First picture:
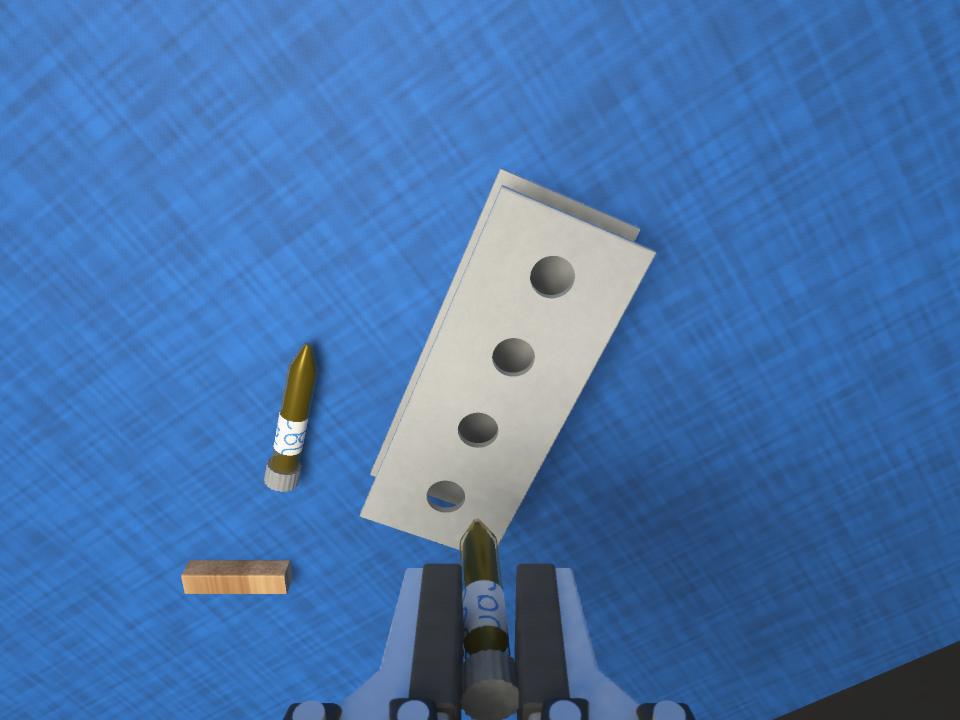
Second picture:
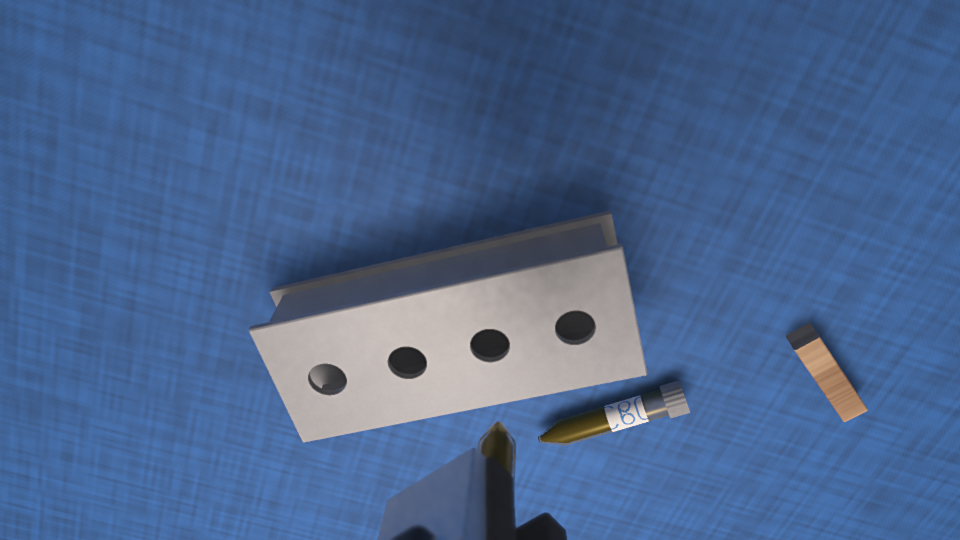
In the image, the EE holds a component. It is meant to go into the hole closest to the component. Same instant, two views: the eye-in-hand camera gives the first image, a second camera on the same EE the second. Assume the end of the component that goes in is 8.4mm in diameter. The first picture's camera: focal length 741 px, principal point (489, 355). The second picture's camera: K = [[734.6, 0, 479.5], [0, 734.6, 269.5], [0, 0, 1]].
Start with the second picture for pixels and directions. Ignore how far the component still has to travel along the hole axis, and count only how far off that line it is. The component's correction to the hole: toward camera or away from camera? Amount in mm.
Away from camera, 2.1 mm.
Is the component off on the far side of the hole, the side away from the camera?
No
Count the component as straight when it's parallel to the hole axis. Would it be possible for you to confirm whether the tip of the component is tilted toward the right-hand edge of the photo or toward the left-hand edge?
It is tilted toward the right-hand edge.
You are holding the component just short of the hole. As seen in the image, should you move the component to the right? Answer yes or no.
No
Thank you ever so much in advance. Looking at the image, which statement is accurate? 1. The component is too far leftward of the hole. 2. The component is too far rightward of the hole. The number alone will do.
2
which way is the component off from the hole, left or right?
right
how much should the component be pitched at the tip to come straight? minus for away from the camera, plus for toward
+3°
